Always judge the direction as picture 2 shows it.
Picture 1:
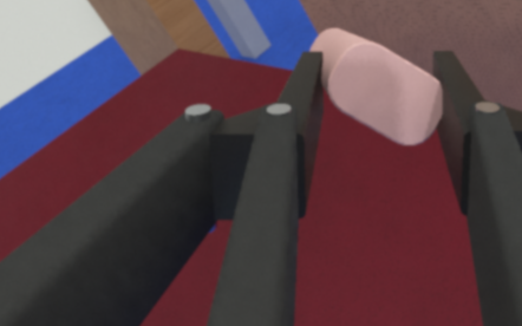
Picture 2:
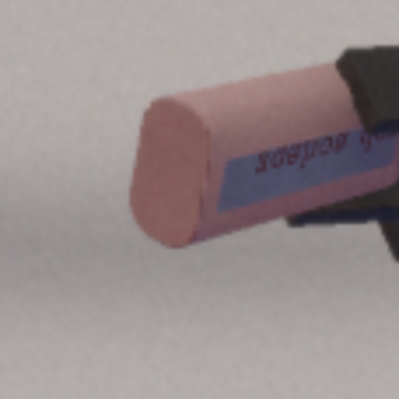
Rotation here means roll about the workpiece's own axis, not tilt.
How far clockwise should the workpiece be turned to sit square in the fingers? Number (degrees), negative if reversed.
31

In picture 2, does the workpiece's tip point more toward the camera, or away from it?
Toward

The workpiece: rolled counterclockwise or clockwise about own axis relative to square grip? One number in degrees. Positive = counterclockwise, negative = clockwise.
31
